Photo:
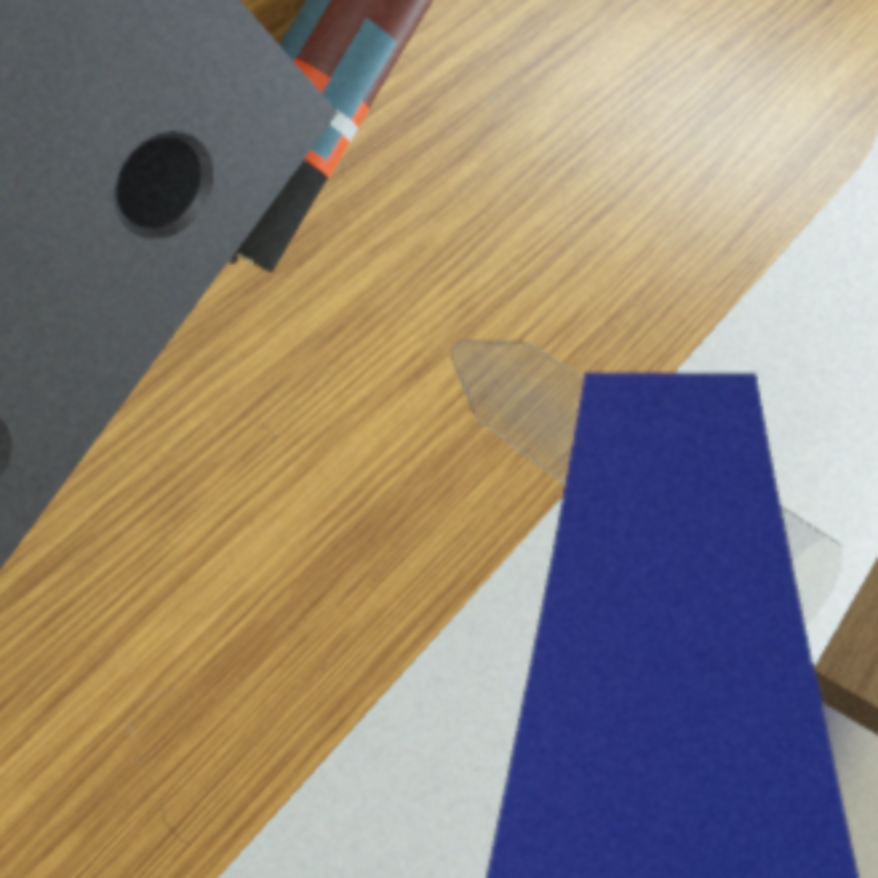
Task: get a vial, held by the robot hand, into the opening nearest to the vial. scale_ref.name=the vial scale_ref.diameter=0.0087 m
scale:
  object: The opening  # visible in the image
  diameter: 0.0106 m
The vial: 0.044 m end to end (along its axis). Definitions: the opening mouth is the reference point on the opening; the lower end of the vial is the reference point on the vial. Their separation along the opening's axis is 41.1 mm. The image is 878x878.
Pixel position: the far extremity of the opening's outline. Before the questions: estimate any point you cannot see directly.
(199, 203)
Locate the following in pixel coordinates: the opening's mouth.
(165, 186)
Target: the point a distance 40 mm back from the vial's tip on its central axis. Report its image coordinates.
(764, 561)
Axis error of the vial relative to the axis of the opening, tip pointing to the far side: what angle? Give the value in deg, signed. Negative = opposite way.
12
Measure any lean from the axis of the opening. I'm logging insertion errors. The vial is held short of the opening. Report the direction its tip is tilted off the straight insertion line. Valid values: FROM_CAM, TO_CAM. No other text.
FROM_CAM
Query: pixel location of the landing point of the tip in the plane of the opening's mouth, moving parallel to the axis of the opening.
(183, 202)
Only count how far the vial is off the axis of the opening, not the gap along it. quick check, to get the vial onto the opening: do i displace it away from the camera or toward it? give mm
toward the camera, 3.2 mm
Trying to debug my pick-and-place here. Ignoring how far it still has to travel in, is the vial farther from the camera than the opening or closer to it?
Farther
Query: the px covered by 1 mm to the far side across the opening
7.4
